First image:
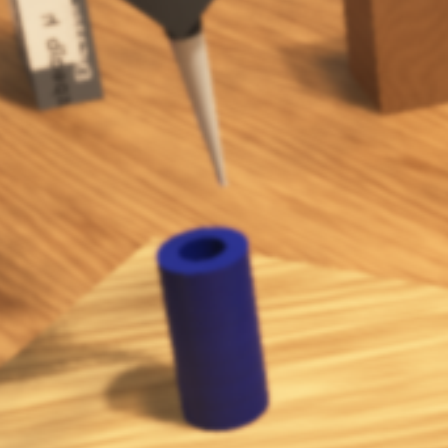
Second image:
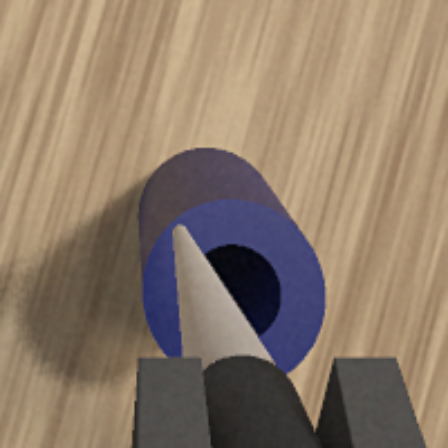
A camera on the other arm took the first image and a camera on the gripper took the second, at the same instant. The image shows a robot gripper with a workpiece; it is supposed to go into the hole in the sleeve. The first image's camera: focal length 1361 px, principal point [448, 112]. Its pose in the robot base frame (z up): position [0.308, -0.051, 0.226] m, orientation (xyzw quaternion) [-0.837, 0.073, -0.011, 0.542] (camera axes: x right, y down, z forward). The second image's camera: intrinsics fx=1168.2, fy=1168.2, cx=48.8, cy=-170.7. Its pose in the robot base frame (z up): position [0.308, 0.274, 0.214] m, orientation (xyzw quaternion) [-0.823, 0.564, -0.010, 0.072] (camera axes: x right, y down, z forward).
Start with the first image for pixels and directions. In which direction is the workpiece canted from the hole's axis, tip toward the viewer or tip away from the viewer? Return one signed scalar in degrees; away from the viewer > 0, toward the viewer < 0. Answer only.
+5
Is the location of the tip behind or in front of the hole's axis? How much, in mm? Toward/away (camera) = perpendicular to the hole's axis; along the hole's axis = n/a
Behind, 9.5 mm
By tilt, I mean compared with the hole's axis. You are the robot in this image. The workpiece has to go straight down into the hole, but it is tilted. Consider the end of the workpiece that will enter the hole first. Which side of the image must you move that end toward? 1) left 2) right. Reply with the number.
1
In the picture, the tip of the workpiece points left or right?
right
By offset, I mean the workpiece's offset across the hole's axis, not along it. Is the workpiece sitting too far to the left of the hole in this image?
No
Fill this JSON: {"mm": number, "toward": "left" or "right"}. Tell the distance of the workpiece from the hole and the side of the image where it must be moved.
{"mm": 7.3, "toward": "left"}
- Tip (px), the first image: [223, 185]
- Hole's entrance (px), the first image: [202, 249]
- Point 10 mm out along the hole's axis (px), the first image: [196, 213]
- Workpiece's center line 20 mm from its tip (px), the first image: [206, 117]
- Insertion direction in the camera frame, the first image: [0.06, 0.91, 0.41]
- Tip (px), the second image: [180, 232]
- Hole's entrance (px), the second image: [233, 293]
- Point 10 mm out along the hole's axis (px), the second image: [241, 316]
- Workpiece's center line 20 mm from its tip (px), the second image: [202, 297]
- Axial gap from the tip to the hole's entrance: 11.8 mm
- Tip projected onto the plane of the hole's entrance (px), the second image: [175, 212]
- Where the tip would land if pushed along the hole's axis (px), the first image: [229, 226]
